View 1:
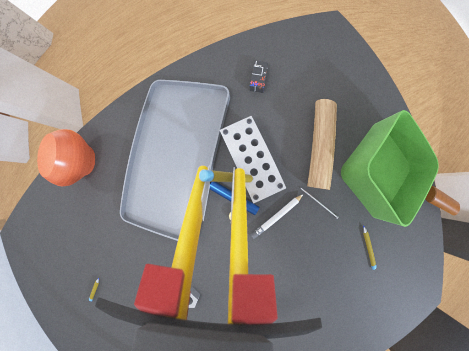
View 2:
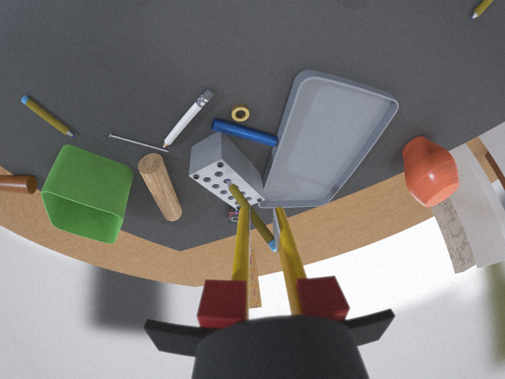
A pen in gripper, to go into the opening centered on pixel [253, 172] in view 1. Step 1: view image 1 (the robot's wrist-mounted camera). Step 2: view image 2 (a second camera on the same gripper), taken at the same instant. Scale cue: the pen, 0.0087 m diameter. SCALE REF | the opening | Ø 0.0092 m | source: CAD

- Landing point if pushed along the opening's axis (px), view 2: (226, 176)
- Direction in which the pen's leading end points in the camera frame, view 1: [0.51, 0.04, 0.86]
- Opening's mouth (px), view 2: (227, 181)

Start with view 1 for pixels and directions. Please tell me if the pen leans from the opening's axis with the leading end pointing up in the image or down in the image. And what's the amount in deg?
1.0° down

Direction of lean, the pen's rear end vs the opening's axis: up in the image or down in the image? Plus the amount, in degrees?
1.0° up
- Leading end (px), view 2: (226, 179)

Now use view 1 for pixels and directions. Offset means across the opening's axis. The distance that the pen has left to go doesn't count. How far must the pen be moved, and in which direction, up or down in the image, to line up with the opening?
7.9 mm up
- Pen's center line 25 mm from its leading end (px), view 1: (243, 178)
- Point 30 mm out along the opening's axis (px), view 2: (228, 205)
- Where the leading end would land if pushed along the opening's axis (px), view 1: (253, 178)
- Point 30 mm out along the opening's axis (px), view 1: (254, 170)

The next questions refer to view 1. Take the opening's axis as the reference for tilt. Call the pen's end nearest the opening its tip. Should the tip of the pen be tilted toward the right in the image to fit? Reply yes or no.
no

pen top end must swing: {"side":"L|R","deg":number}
{"side":"R","deg":26.4}
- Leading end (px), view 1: (253, 178)
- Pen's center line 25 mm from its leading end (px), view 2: (238, 196)
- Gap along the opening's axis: 3.3 mm

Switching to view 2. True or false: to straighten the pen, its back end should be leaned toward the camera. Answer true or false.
false

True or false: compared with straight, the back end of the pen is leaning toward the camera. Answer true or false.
true
